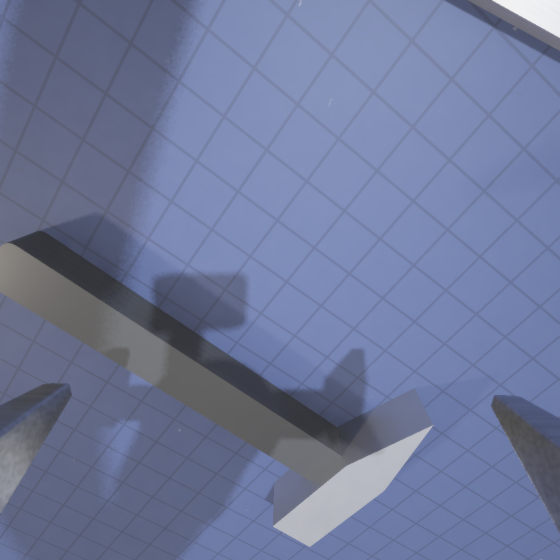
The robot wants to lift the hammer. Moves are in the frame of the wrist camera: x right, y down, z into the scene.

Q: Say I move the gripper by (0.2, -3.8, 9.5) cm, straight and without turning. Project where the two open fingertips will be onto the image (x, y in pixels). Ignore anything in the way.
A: (181, 259) and (386, 264)

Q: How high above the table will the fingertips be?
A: -1.4 cm

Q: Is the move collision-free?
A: No

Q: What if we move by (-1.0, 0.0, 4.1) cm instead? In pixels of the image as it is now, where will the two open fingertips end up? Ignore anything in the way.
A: (108, 355) and (396, 362)
